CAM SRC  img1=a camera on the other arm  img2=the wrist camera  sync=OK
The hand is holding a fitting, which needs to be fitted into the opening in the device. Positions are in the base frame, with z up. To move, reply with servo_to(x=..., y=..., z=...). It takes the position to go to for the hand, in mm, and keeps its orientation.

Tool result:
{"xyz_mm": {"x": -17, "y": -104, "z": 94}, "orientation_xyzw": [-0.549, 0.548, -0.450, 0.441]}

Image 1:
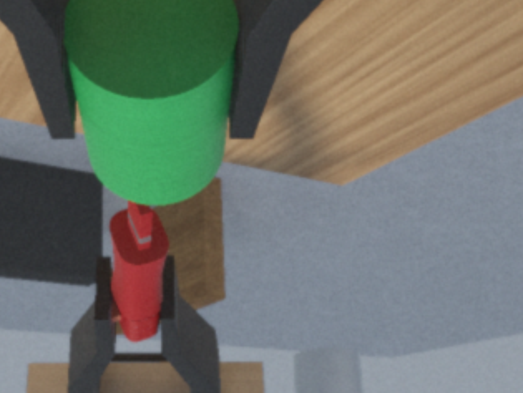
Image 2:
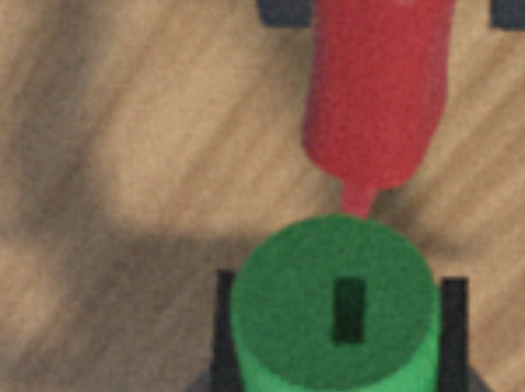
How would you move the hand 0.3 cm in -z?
servo_to(x=-17, y=-104, z=91)

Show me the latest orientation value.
[-0.549, 0.548, -0.450, 0.441]
